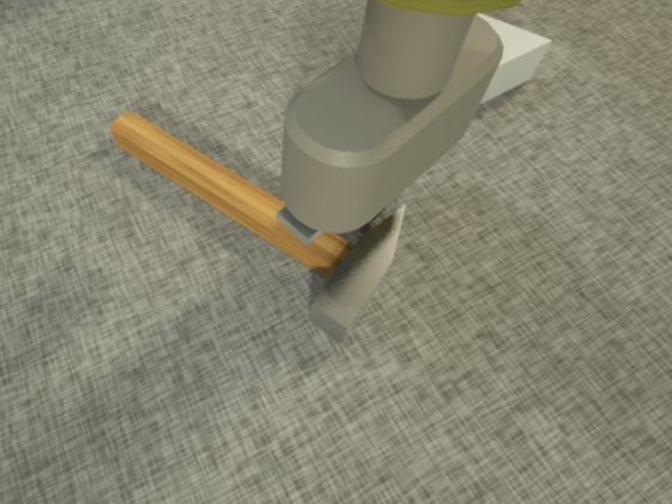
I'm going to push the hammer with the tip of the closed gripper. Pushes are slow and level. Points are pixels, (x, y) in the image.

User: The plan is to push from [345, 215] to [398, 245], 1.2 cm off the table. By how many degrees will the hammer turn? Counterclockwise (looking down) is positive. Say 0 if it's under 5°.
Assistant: -29
